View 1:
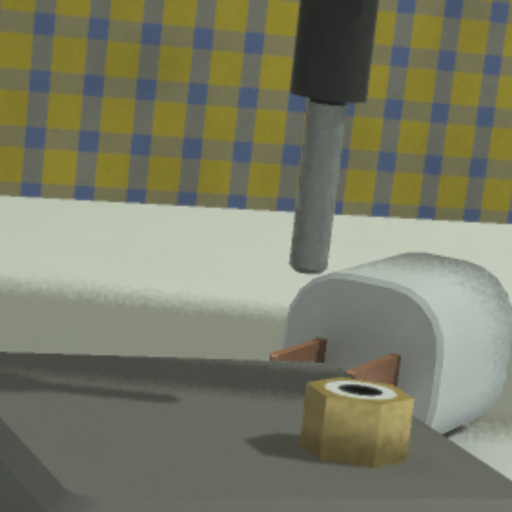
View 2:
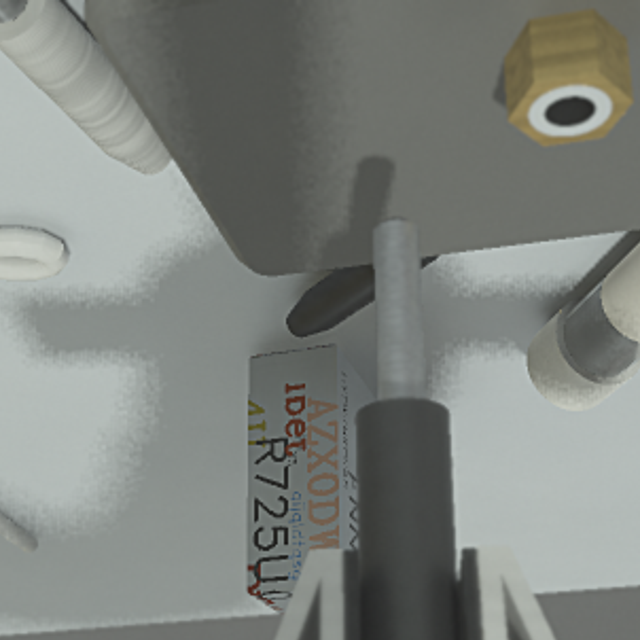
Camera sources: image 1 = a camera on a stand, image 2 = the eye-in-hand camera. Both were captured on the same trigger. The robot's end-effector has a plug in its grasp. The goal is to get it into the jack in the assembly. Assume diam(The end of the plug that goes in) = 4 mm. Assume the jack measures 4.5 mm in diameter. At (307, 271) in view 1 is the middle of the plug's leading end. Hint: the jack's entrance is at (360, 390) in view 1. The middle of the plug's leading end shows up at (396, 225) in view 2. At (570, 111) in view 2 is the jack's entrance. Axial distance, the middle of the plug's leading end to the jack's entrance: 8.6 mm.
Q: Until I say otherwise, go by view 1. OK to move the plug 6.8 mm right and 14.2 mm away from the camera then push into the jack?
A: No. That move goes the wrong way. Move the plug 6.8 mm right and 14.2 mm toward the camera. Then slide it straight in.
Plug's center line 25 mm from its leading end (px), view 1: (336, 26)
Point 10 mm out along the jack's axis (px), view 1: (373, 291)
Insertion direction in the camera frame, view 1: [-0.13, 0.95, 0.29]
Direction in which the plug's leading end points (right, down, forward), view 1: [-0.13, 0.95, 0.29]
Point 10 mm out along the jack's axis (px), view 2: (578, 212)
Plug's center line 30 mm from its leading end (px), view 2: (407, 554)
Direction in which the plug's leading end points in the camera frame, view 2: [-0.02, -0.95, 0.31]
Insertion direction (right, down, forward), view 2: [-0.02, -0.95, 0.31]
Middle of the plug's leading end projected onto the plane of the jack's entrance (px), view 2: (393, 141)
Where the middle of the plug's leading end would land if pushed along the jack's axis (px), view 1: (298, 352)
